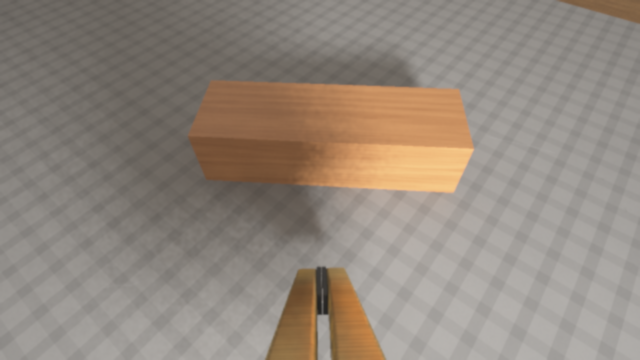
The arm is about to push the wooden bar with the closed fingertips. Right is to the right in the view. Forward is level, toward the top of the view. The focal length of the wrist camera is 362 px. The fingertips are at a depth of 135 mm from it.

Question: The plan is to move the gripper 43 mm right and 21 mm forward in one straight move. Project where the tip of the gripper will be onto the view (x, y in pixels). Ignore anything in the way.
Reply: [426, 226]

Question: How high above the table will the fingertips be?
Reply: 14 mm

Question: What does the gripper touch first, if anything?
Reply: Nothing

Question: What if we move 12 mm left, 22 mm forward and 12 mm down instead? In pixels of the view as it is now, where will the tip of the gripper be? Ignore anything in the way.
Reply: [294, 239]

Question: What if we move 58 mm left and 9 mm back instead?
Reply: [160, 300]
